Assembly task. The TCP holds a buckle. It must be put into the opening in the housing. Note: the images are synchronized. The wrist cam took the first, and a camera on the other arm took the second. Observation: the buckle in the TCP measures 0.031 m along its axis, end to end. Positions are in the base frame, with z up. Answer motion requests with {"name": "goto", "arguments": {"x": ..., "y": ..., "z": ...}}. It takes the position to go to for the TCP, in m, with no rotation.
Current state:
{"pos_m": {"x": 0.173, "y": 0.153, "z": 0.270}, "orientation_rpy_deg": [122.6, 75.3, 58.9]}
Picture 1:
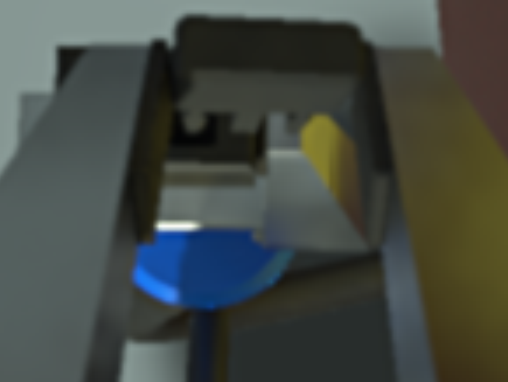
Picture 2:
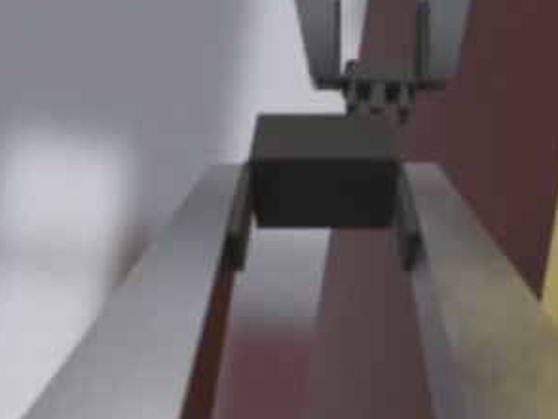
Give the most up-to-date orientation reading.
[122.6, 75.3, 58.9]
